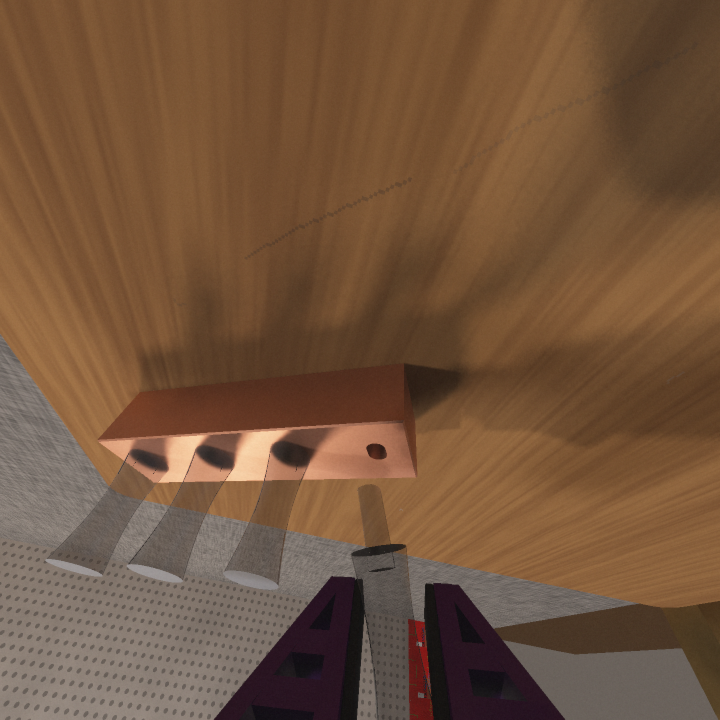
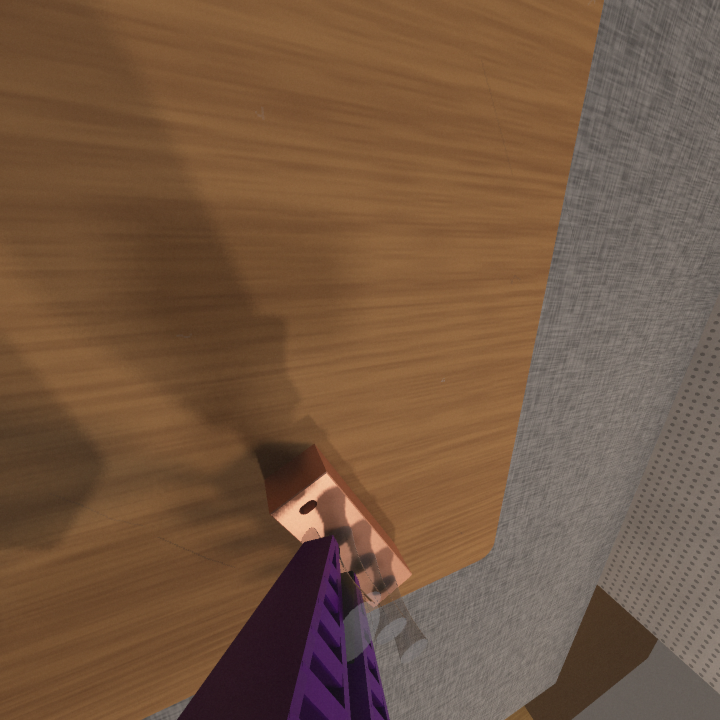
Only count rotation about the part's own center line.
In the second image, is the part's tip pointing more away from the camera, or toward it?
away
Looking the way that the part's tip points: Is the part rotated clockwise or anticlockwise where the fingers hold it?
anticlockwise
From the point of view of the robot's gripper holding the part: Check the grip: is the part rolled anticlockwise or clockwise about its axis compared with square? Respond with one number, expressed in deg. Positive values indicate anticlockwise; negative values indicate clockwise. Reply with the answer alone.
22
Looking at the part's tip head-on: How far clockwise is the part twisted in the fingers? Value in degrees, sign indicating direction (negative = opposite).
22
